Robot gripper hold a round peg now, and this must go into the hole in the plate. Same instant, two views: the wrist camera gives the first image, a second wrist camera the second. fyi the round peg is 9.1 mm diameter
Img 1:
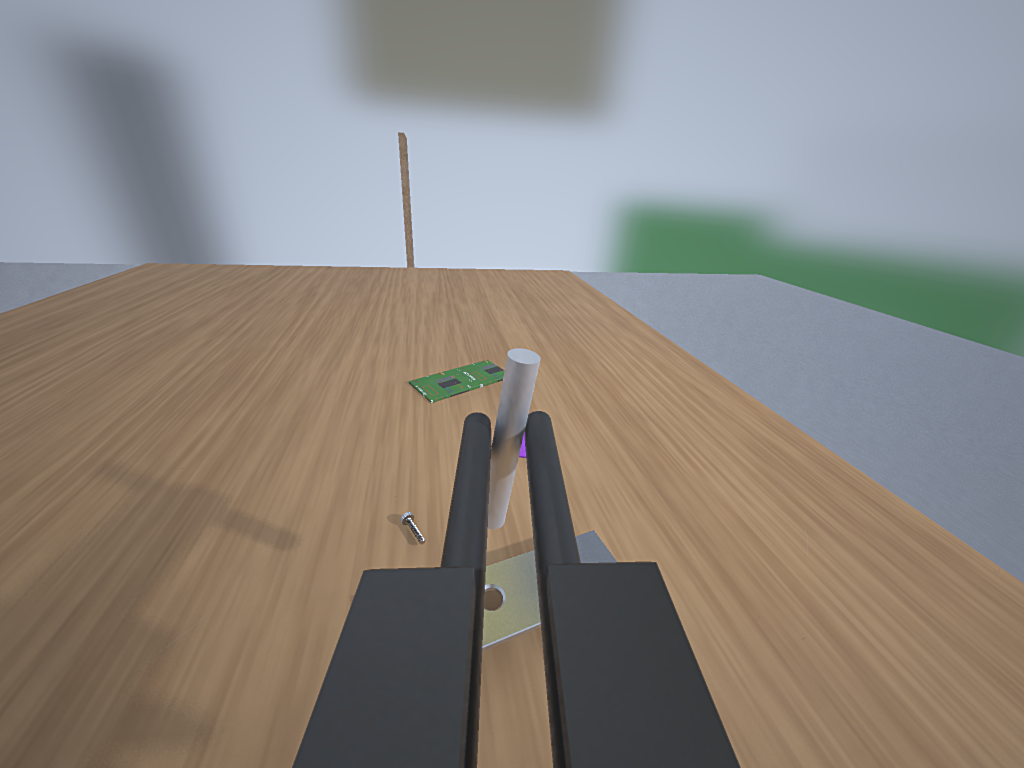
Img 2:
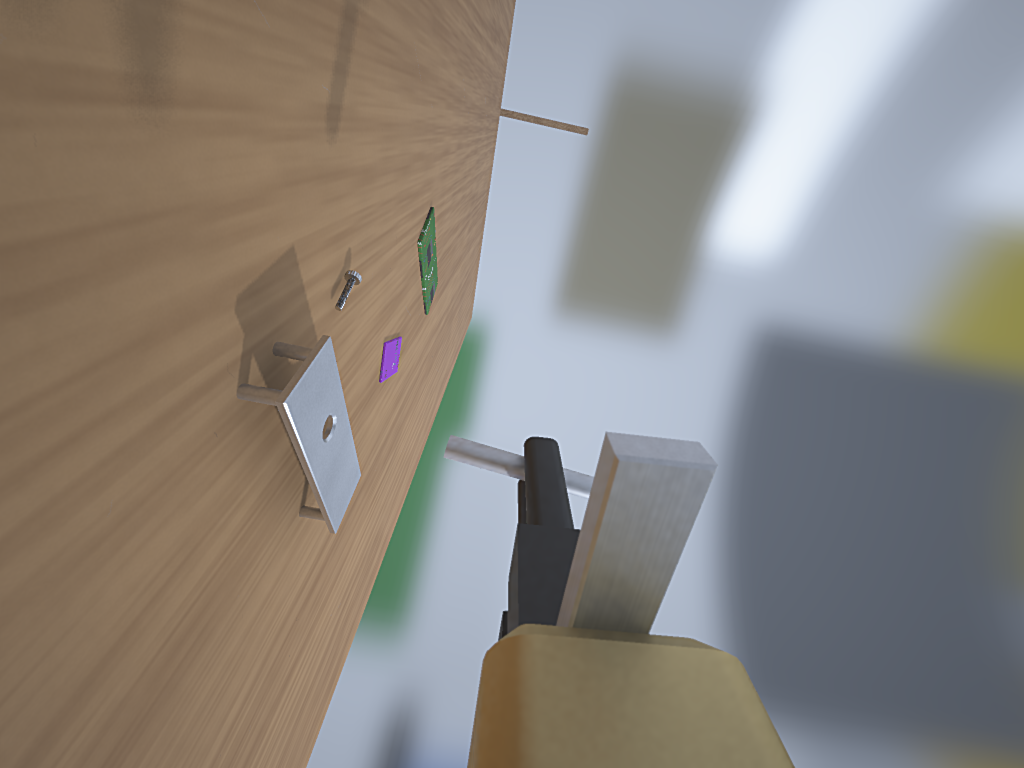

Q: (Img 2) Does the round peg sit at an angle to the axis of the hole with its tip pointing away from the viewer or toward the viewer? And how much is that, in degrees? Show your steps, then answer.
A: If it were straight, the round peg would be seen about 85° from end-on
It's seen about 87° from end-on
Its back end leans 87 - 85 = 2° away from the viewer, so its tip points toward the viewer
Answer: Toward, 2°
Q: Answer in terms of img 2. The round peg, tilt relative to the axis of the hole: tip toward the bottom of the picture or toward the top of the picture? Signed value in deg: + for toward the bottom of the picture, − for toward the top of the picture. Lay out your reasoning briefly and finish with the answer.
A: Tip at (447, 446)
50 mm back along its center line: (569, 481)
If it were straight, that would be at (573, 469)
The difference has a component of 13.1 px toward the bottom of the picture
At about 2.59 px/mm, that's 13.1 / 2.59 = 5.1 mm
Its back end leans asin(5.1 / 50) = 6° that way, so its tip points toward the top of the picture
Answer: -6
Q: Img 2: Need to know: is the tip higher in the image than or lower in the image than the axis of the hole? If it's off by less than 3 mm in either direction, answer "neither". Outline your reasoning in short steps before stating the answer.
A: Tip at (447, 446), hole at (329, 427)
Gap along the axis ≈ 45.4 mm
Pushed straight in, it lands at (329, 424)
Its miss has a component of 3.1 px toward the top of the picture
Scale that way ≈ 2.68 px/mm
Offset = 3.1 / 2.68 = 1.2 mm
Answer: neither
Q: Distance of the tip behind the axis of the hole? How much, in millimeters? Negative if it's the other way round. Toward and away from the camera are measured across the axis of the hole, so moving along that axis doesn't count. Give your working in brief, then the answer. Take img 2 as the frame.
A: Img 2: tip at (447, 446), hole at (329, 427)
Img 1: tip at (492, 518), hole at (491, 597)
Let g be the gap along the axis, d the offset away from img 2's camera, and s the offset downward in img 2
s ≈ -1.2 mm
In img 2 it looks 42.1 mm out along the axis: 0.94 g + 0.35 d = 42.1
In img 1 it looks -1.4 mm across the axis (right is positive): 0.54 d + 0.84 s = -1.4
Solving: g = 45.1 mm, d = -0.7 mm
Answer: -0.7
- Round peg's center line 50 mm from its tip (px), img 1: (514, 402)
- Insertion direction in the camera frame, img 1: [-0.06, 0.88, 0.48]
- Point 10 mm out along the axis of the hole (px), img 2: (355, 432)
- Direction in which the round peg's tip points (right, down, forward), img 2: [-0.96, -0.29, -0.06]
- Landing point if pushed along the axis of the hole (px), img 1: (488, 597)
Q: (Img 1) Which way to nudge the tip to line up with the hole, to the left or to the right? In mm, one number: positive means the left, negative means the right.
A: -1.4
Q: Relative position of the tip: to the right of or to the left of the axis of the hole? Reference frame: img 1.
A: Left
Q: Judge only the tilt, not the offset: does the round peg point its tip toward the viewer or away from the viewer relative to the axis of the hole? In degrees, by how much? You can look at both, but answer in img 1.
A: Away, 2°
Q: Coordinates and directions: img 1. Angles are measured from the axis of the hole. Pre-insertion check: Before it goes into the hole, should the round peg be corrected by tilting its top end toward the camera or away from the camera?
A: Its top end should be tilted 2° away from the camera.
